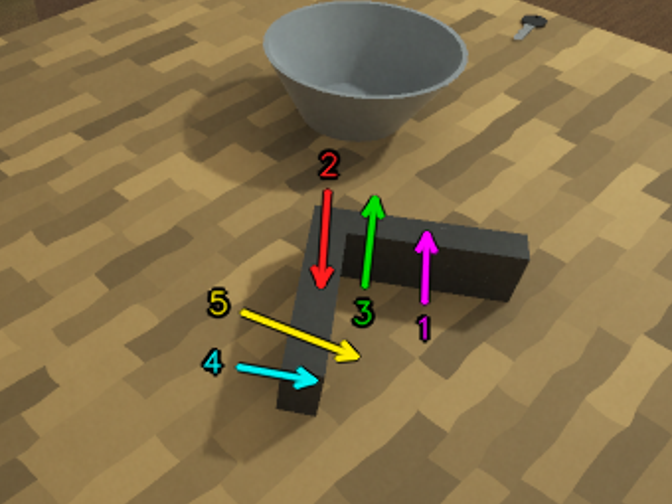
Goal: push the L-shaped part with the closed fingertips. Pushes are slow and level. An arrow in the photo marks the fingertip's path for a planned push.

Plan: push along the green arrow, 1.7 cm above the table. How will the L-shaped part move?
It slides along with almost no turn.
